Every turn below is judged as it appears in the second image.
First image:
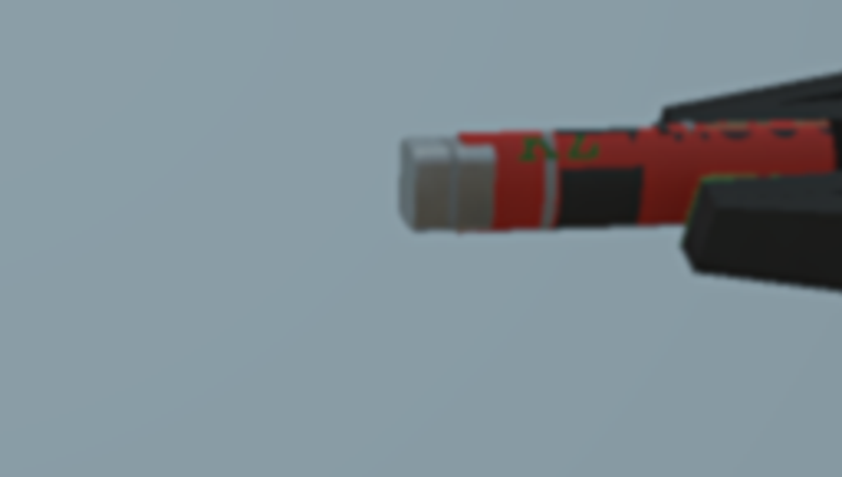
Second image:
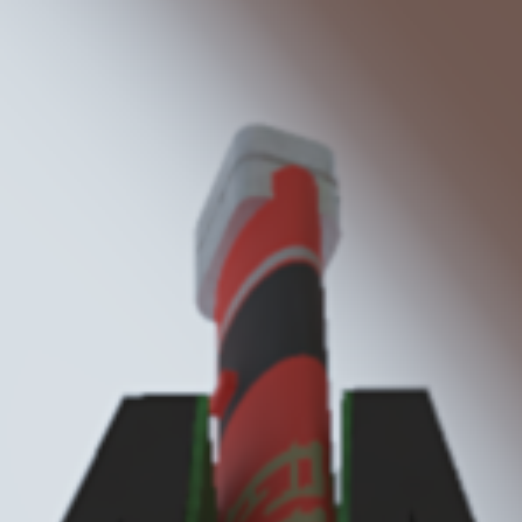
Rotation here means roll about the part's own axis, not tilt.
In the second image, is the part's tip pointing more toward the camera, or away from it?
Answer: Away
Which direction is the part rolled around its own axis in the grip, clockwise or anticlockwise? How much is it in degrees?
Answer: Clockwise, 24 degrees
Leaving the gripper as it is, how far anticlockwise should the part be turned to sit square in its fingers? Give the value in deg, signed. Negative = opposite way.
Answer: 24
